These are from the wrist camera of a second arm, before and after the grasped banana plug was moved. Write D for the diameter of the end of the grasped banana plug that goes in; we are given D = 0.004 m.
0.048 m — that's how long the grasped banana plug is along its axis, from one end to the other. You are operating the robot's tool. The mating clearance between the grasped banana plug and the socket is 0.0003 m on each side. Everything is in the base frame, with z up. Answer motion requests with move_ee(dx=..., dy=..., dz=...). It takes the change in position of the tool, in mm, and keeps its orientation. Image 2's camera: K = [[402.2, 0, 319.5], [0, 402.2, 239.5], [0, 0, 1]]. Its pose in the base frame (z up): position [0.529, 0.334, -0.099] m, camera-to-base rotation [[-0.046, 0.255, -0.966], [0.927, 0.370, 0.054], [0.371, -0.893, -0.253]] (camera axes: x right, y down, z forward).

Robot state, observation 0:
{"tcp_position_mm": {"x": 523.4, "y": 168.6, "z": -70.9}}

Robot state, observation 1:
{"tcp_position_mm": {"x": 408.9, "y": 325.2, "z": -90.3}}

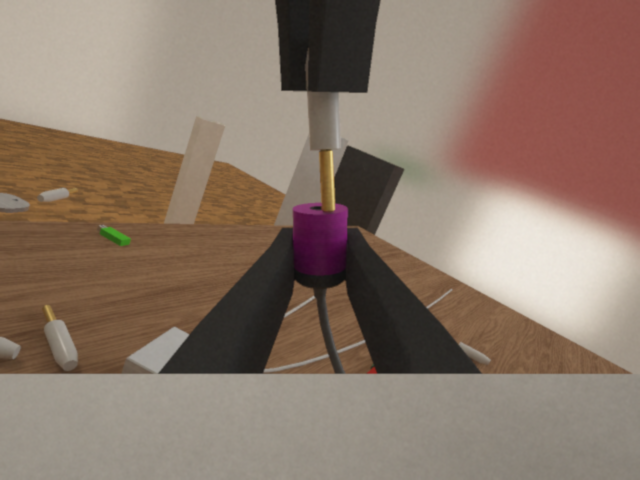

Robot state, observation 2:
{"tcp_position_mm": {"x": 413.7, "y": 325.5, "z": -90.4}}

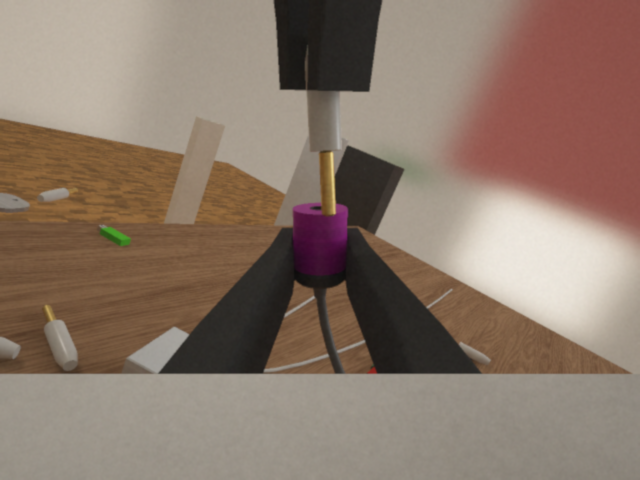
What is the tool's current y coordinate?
325.5
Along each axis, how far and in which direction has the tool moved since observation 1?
{"x": 4.8, "y": 0.3, "z": -0.1}
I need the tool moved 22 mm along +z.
move_ee(dx=0.0, dy=0.0, dz=22.0)
